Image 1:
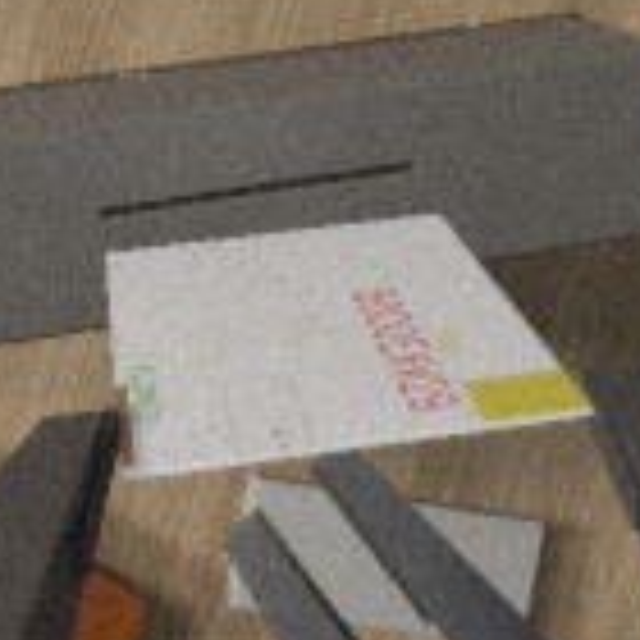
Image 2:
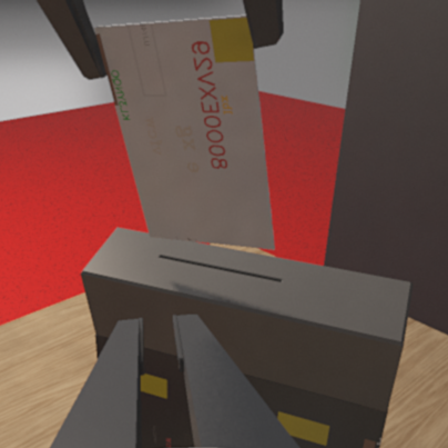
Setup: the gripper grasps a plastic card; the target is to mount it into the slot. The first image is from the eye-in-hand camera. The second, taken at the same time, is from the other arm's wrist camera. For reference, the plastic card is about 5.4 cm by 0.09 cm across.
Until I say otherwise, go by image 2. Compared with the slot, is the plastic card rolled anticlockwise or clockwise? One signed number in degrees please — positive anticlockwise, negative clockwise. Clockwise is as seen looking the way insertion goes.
-1
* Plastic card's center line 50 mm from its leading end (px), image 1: (318, 338)

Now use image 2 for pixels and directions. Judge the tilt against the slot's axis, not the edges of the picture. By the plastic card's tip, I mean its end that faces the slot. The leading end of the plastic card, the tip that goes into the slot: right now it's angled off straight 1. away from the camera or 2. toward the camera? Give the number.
2

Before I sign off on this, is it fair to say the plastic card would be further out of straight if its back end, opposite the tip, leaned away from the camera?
Yes
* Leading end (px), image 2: (209, 242)
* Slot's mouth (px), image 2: (218, 267)
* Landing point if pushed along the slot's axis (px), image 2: (211, 272)

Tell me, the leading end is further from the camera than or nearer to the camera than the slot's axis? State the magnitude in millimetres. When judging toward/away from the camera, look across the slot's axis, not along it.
Nearer, 3 mm

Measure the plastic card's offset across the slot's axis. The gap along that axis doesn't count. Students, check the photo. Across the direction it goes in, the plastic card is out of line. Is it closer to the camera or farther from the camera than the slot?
Closer
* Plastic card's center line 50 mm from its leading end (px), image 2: (187, 128)

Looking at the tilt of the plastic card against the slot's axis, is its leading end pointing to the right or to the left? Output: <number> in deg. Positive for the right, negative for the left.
6

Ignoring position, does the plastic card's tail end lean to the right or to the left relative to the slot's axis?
Left
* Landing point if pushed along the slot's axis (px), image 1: (254, 212)
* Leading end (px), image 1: (275, 235)
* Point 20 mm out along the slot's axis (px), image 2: (216, 229)
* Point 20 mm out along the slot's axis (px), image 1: (290, 218)
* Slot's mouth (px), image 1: (262, 190)

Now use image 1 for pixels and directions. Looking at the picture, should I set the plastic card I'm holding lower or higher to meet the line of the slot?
higher

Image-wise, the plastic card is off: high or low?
Low

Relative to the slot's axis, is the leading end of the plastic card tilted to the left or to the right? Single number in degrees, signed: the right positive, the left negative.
6

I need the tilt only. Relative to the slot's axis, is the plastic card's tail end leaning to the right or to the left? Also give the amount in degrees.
Left, 6 deg
